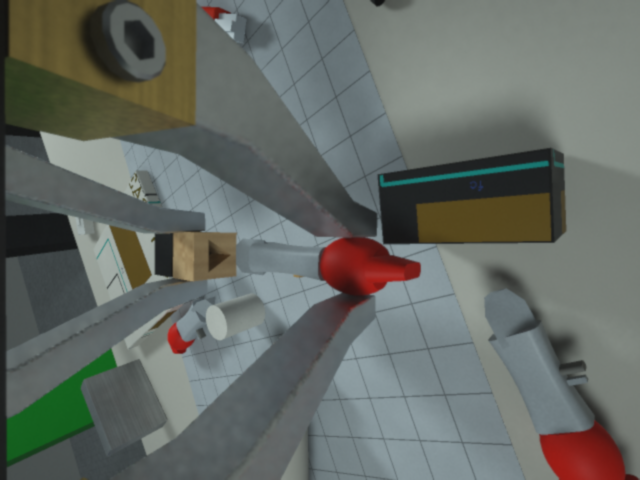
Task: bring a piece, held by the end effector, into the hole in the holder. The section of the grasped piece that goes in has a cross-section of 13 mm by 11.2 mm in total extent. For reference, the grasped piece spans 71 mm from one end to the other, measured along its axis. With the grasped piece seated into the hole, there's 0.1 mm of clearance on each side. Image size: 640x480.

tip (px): (240, 254)
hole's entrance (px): (216, 255)
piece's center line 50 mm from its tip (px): (349, 264)
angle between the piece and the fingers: 80°
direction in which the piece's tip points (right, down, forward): [-0.82, -0.05, 0.57]
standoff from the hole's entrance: 11 mm
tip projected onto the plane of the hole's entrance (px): (222, 252)
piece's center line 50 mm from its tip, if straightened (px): (345, 262)
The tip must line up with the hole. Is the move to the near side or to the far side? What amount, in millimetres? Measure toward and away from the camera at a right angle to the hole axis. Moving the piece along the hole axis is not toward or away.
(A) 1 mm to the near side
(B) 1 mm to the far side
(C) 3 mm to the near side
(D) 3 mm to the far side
C
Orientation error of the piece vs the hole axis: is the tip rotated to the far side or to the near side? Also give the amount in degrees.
near side, 2°
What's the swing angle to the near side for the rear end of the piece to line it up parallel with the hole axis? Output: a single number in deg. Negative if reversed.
+2
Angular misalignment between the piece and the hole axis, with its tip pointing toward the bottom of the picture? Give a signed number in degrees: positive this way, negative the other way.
-1
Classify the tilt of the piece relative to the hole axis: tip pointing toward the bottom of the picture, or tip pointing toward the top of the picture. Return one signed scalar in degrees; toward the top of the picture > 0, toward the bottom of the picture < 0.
+1
